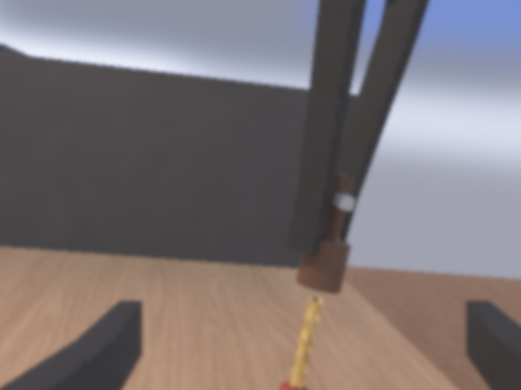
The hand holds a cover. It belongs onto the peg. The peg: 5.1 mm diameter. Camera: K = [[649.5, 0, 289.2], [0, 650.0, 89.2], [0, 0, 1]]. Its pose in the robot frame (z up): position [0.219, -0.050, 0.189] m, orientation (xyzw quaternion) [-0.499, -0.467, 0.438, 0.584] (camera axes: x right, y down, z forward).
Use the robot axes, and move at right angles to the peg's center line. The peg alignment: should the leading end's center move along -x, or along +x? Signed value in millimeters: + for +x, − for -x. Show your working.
Move right ≈ 0.2 mm, along [0.27, 0.95, -0.12]
Move to the far side ≈ 4.6 mm, along [-0.96, 0.27, -0.04]
x: 0.2 × 0.27 + 4.6 × -0.96 = -4.4 mm
Answer: -4.4
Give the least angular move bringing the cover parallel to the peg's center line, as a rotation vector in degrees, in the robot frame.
[0, 0, 0]
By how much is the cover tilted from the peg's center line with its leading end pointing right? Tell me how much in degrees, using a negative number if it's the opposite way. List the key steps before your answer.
Leading end at [317, 286]
30 mm back along its center line: [337, 200]
If it were straight, that would be at [337, 200]
The difference has a component of 0.0 px right
At about 2.91 px/mm, that's 0.0 / 2.91 = 0.0 mm
Its tail end leans asin(0.0 / 30) = 0° that way
Answer: 0
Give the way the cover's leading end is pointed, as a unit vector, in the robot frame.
[0.00, -0.13, -0.99]
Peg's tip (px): [316, 296]
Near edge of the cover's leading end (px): [316, 291]
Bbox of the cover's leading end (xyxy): [295, 279, 340, 294]
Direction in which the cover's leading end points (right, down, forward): [-0.23, 0.97, -0.09]
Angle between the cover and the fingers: 1 deg
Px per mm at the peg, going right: 2.9
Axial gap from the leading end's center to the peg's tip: 4.4 mm
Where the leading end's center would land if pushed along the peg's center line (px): [314, 299]
